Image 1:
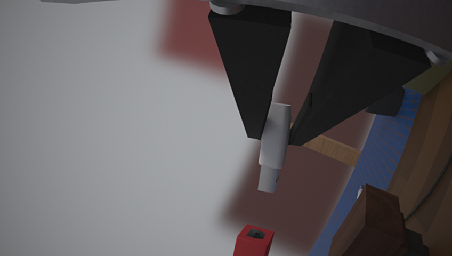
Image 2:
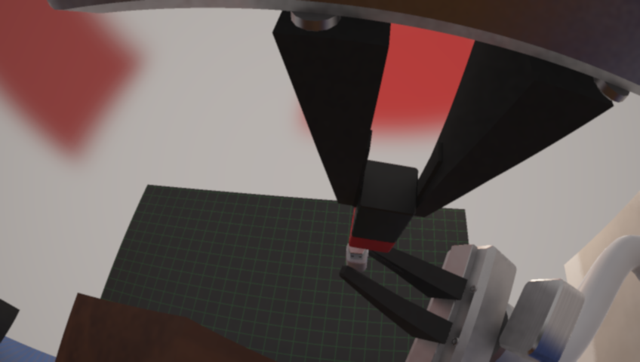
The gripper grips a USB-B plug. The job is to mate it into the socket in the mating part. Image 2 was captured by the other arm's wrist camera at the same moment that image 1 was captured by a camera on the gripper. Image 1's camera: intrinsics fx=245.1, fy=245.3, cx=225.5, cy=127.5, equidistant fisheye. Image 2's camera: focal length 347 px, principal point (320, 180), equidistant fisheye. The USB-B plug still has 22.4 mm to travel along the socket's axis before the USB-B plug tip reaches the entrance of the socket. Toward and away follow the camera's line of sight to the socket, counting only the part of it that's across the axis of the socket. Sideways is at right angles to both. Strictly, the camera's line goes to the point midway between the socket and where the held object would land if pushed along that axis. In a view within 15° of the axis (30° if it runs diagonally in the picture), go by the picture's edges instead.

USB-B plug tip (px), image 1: (267, 188)
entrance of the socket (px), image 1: (256, 234)
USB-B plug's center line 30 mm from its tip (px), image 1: (277, 124)
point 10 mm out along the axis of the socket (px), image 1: (260, 215)
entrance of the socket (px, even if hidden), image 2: (371, 231)
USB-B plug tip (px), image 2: (357, 245)
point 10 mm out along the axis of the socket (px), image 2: (368, 238)
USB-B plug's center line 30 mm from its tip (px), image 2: (357, 260)
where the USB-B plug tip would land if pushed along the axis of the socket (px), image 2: (362, 229)
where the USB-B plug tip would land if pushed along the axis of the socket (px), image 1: (258, 231)

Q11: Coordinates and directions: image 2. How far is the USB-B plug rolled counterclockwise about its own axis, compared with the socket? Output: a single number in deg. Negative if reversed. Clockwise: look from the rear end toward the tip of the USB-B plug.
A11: -2

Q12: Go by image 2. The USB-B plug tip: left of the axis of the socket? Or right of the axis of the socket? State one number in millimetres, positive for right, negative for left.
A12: -3.4

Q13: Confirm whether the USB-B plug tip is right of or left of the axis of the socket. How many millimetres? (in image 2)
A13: left, 3.4 mm

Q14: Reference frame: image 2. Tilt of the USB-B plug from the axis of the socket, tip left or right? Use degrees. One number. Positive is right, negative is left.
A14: -5

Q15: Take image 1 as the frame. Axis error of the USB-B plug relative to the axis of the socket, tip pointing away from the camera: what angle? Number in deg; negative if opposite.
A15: 5

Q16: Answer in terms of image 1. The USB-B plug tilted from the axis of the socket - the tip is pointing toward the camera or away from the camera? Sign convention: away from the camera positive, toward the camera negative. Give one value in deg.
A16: 5
